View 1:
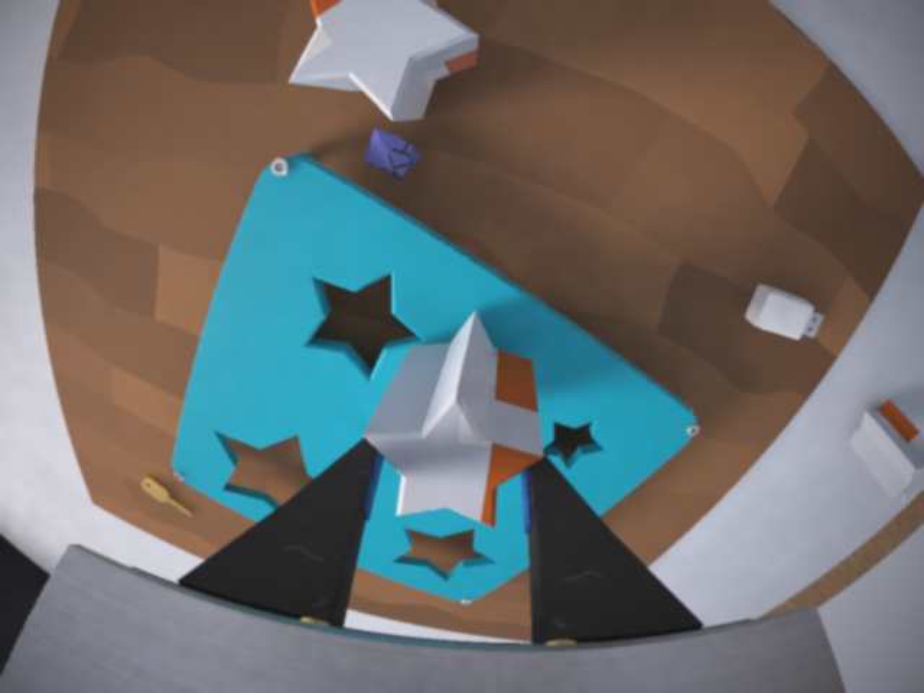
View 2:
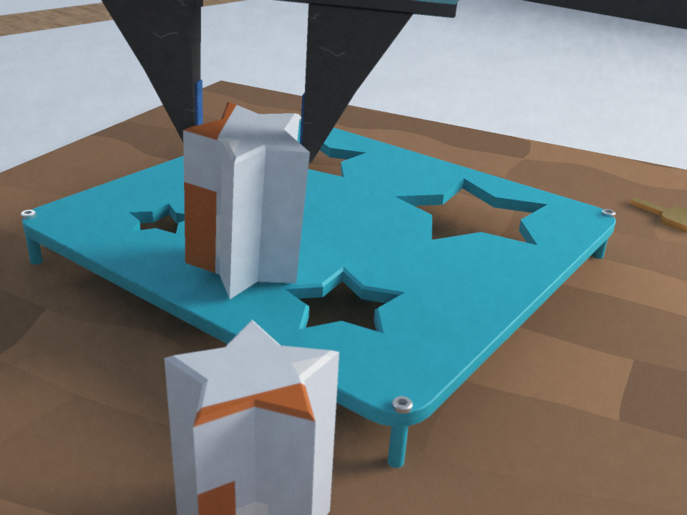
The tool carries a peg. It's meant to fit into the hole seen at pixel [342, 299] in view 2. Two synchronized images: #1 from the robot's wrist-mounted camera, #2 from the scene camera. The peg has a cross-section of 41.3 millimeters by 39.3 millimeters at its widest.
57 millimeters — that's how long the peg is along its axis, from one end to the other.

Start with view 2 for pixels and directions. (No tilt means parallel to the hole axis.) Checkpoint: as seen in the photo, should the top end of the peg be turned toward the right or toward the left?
left
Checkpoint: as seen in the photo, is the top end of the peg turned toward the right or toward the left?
right
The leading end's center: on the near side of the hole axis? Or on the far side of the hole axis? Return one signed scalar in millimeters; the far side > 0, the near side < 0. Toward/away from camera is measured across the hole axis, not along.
19
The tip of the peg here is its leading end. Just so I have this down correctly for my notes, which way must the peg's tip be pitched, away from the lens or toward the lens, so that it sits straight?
Toward
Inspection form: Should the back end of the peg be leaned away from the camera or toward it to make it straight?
The back end should be leaned 9° away from the camera.
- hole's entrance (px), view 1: (359, 325)
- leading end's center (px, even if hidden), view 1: (469, 369)
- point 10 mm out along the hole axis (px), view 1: (352, 340)
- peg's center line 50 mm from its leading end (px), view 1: (452, 456)
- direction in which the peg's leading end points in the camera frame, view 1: [0.10, -0.37, 0.92]
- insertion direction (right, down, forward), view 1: [0.02, -0.50, 0.86]
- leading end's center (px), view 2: (244, 264)
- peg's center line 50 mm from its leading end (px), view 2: (250, 146)
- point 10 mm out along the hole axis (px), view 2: (343, 275)
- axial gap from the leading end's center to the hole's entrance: 3 mm
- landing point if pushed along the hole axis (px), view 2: (245, 271)
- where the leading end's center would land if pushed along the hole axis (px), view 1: (469, 365)
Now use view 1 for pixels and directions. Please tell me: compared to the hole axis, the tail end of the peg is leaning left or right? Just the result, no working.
left
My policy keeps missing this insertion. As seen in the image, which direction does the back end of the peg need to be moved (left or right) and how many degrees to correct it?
Right, 6 degrees
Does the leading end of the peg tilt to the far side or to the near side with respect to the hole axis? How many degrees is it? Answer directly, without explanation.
far side, 7°
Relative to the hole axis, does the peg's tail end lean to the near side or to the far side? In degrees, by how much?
near side, 7°
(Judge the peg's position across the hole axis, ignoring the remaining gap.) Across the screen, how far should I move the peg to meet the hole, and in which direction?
40 mm to the left
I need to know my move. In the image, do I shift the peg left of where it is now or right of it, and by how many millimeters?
Left of it, 40 mm
